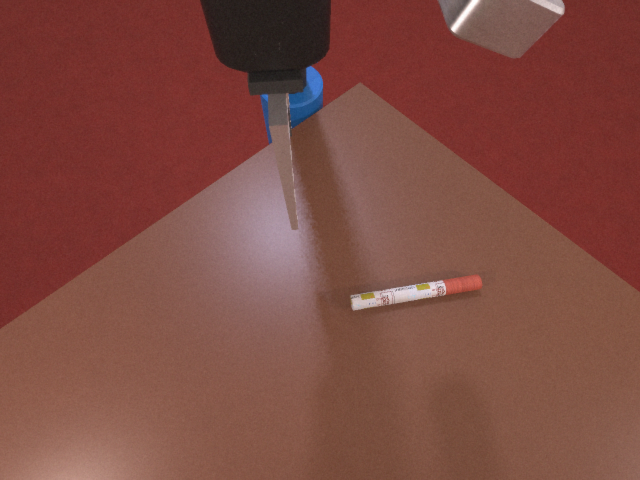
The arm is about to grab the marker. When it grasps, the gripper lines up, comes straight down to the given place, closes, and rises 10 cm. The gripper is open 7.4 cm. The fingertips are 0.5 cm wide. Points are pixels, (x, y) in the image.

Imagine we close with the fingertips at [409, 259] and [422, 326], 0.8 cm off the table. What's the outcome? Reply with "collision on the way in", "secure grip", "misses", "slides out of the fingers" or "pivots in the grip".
secure grip
